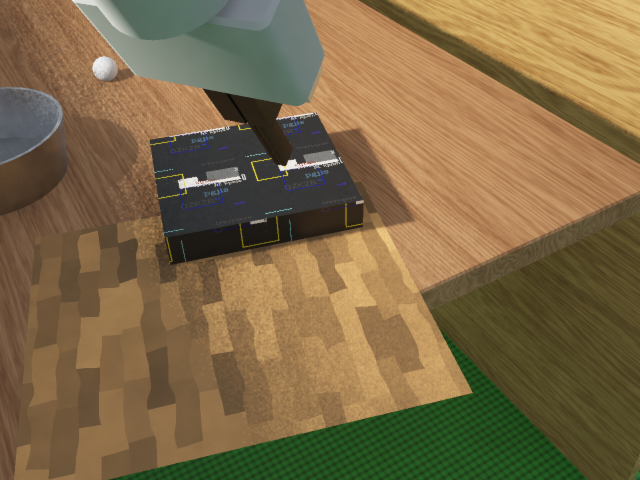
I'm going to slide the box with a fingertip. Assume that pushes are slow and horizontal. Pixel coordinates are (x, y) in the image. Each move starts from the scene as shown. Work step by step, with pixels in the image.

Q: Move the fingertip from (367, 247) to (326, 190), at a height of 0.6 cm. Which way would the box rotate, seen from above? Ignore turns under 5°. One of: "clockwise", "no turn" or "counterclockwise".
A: Center of mass: (250, 181)
Looking along the push, its line passes 6.4 cm right of the center of mass.
Pushing on the right turns it counterclockwise.
Answer: counterclockwise

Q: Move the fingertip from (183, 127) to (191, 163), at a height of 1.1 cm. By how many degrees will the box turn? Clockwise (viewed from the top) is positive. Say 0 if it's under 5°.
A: Center of mass: (250, 181)
Looking along the push, its line passes 5.1 cm right of the center of mass.
Pushing on the right turns it counterclockwise.
Answer: -14

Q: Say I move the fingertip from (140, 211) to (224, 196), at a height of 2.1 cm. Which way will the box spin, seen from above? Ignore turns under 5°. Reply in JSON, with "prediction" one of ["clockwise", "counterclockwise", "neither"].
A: Center of mass: (250, 181)
Looking along the push, its line passes 2.6 cm right of the center of mass.
Pushing on the right turns it counterclockwise.
Answer: {"prediction": "counterclockwise"}

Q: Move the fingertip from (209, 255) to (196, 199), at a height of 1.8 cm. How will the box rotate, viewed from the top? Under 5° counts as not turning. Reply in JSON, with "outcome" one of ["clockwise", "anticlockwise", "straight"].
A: Center of mass: (250, 181)
Looking along the push, its line passes 5.4 cm left of the center of mass.
Pushing on the left turns it clockwise.
Answer: {"outcome": "clockwise"}

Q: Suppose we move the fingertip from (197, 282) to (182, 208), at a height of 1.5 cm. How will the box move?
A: Center of mass: (250, 181)
Looking along the push, its line passes 6.8 cm left of the center of mass.
Pushing on the left turns it clockwise.
Answer: It slides, and turns clockwise by about 20° (seen from above).

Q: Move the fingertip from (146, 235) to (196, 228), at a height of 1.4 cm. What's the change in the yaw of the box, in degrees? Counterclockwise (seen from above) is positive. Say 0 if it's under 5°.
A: Center of mass: (250, 181)
Looking along the push, its line passes 6.1 cm right of the center of mass.
Pushing on the right turns it counterclockwise.
Answer: 10

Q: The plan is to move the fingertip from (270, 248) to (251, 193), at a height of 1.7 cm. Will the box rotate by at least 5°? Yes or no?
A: Center of mass: (250, 181)
Looking along the push, its line passes 0.3 cm left of the center of mass.
That leaves almost no lever to turn it.
Answer: No

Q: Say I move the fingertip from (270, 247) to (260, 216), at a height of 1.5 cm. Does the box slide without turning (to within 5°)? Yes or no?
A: Center of mass: (250, 181)
Looking along the push, its line passes 0.2 cm left of the center of mass.
That leaves almost no lever to turn it.
Answer: Yes
